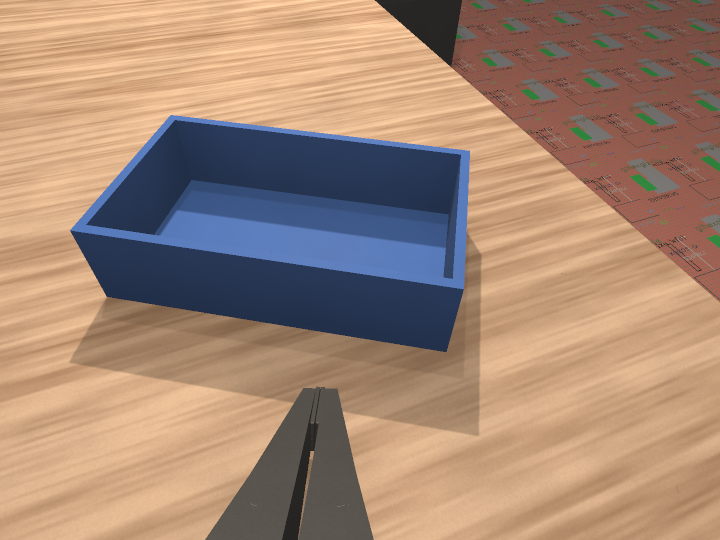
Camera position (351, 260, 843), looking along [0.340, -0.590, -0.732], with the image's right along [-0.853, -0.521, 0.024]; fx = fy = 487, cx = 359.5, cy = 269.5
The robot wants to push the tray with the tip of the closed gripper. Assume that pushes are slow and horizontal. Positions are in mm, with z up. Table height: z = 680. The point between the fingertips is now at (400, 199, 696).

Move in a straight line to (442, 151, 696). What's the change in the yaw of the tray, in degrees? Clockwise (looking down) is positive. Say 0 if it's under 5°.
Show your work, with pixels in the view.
The push goes from (320, 399) to (301, 261).
In the view, it goes mostly up.
The center of mass is at (295, 230).
The push's line passes through the center of mass.
Pushing up, through the center of mass, slides it with almost no turn.
Answer: 0
